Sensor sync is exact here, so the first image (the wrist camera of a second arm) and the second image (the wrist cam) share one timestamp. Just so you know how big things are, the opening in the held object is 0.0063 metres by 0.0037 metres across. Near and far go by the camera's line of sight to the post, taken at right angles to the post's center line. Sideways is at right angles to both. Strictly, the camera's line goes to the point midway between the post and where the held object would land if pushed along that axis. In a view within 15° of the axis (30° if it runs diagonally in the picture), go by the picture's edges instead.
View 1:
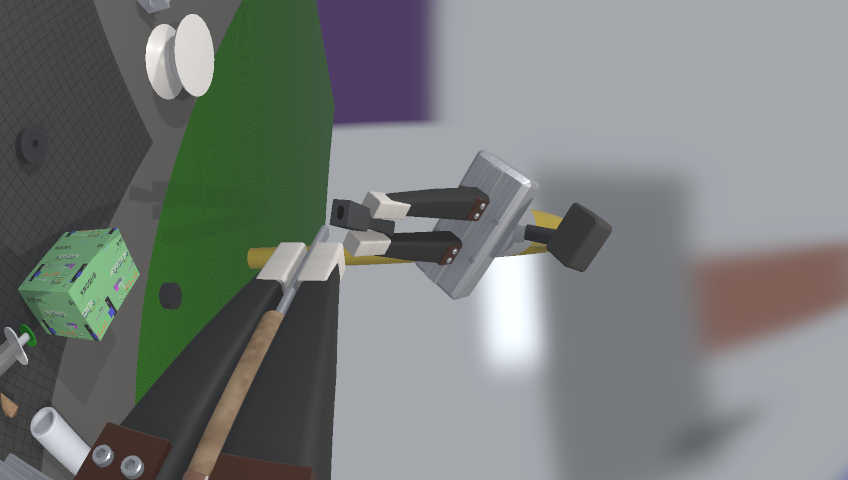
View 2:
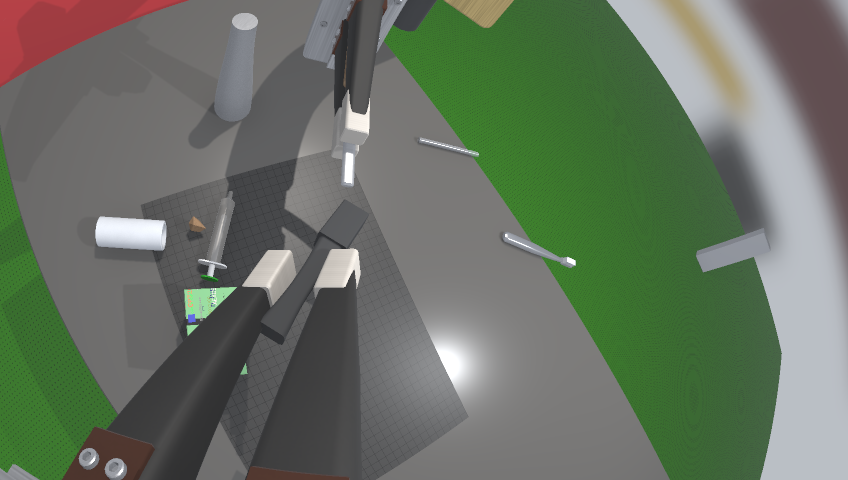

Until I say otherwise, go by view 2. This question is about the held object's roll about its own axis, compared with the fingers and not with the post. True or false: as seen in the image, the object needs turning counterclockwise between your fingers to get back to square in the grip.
True
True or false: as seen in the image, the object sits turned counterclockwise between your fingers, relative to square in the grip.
False
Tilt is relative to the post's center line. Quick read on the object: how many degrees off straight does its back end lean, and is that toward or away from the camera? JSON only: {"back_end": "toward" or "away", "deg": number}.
{"back_end": "toward", "deg": 25.0}
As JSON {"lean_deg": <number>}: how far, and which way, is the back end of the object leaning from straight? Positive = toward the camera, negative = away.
{"lean_deg": 25.0}
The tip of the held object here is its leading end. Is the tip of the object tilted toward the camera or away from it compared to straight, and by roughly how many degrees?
Away from the camera, 25.0°
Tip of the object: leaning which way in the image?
Right
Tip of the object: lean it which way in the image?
Left
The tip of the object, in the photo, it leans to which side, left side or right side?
right
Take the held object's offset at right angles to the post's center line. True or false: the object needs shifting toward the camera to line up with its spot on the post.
False
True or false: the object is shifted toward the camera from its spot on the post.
True
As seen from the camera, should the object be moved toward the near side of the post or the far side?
far
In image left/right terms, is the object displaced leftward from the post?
No
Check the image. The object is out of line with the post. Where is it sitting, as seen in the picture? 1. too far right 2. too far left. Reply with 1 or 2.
1
